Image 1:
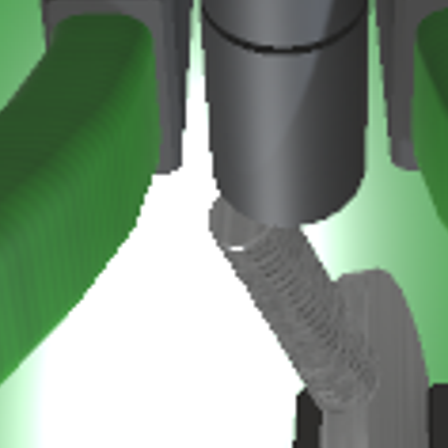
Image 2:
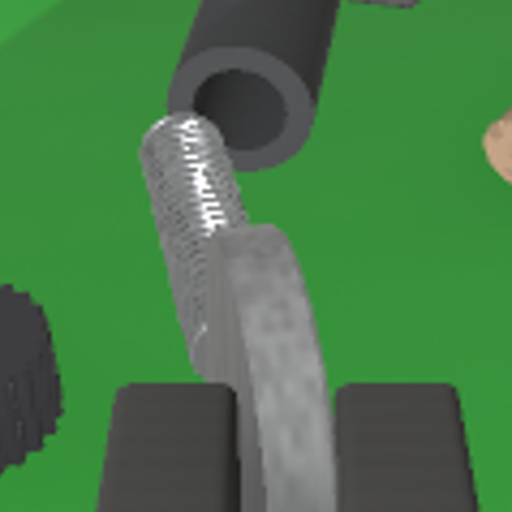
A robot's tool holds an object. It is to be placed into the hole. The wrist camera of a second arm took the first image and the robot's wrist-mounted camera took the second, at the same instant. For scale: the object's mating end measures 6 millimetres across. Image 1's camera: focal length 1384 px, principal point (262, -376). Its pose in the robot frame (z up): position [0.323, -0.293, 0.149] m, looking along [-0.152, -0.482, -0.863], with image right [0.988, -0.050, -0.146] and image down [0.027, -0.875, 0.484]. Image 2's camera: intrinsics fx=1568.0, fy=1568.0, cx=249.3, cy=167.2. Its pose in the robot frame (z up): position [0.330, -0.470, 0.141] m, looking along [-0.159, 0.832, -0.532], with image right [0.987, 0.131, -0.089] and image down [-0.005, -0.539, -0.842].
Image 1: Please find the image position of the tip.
(243, 209)
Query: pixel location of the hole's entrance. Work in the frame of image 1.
(288, 158)
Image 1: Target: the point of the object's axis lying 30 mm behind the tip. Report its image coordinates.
(379, 434)
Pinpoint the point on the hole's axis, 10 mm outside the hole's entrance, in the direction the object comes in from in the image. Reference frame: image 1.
(290, 247)
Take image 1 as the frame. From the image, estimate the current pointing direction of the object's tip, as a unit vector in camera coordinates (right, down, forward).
[-0.36, -0.81, -0.46]
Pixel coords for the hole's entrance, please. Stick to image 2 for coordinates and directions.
(239, 110)
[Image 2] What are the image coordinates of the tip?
(180, 146)
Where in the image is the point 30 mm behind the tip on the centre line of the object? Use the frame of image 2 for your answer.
(264, 445)
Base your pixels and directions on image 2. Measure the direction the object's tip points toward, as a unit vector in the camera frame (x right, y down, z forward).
[-0.19, -0.56, 0.81]
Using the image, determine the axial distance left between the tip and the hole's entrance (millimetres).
5.5 mm
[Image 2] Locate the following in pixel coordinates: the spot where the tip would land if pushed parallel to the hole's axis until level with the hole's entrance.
(194, 104)
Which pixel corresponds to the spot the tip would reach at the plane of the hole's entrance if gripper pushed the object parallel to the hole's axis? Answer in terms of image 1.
(240, 159)
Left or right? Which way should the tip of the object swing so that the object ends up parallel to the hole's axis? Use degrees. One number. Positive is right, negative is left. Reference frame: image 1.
19.7
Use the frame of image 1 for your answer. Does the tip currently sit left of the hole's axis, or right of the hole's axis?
Left
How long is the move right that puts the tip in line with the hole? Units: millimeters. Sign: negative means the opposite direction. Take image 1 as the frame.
3.3
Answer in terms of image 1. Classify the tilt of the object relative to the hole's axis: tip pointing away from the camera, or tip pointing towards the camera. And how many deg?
Away, 2.2°
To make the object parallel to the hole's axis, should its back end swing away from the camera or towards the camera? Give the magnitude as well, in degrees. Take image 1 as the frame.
Away, 2.2°
